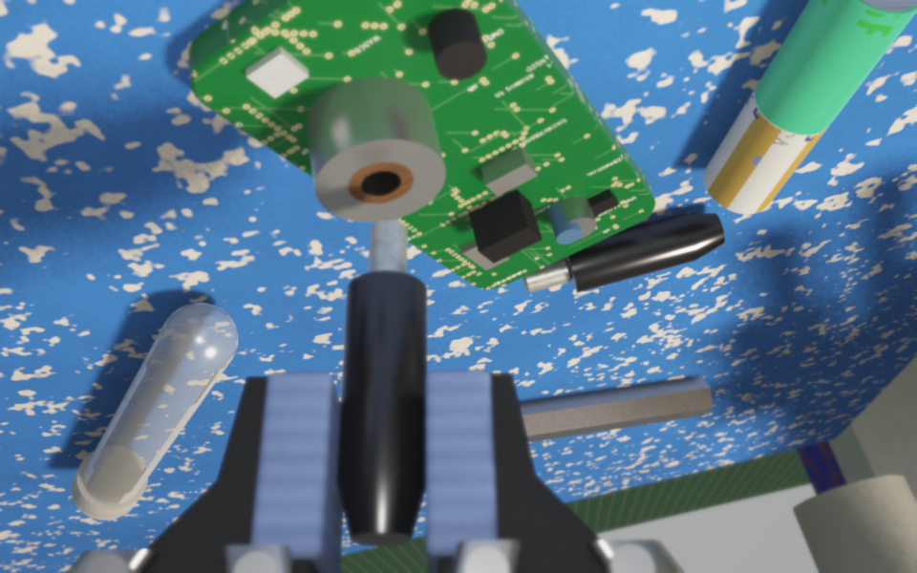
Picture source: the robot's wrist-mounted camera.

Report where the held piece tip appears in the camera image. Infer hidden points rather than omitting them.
[388, 226]

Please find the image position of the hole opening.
[381, 183]

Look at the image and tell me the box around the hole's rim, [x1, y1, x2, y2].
[360, 170, 401, 195]

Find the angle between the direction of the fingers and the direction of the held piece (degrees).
0

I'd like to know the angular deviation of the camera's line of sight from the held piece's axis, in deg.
56

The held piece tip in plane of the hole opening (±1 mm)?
no

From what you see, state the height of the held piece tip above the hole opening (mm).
6.7

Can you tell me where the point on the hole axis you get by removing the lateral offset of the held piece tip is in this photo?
[388, 220]

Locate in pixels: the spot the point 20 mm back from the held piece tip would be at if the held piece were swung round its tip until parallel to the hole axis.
[412, 347]

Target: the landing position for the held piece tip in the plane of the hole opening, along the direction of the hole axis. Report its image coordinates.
[381, 189]

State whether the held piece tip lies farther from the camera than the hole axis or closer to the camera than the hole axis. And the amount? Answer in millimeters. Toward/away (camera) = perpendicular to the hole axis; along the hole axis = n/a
1.5 mm farther

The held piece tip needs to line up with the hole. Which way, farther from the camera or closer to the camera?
closer

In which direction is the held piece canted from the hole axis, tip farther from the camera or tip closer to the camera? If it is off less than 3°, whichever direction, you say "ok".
ok

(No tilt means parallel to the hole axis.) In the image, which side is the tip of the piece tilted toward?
Right

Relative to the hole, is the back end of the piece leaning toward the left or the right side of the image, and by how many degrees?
Toward the left side, 10 degrees
